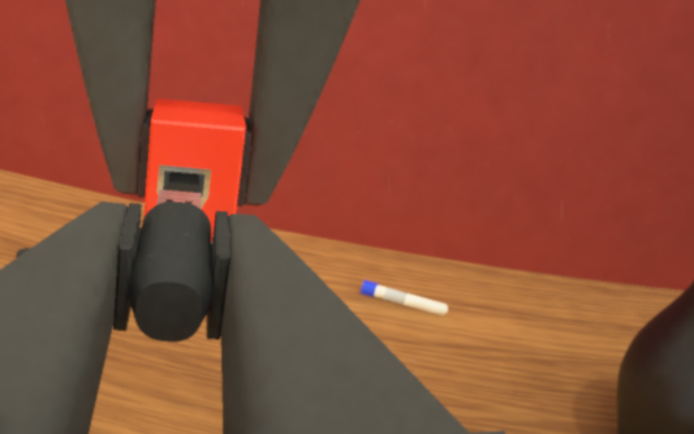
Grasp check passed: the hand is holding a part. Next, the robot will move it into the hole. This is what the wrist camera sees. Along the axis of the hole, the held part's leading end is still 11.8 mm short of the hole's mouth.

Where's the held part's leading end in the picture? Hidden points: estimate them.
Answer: (178, 208)
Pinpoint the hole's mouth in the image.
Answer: (183, 189)
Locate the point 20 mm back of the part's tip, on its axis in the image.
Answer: (174, 255)
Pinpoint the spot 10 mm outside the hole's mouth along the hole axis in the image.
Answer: (181, 208)
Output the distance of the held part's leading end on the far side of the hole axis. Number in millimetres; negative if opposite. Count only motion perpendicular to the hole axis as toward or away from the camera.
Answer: -1
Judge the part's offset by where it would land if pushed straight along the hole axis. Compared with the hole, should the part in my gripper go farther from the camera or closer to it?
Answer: It should go farther from the camera.
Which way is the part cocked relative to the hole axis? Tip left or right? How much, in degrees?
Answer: 0 deg
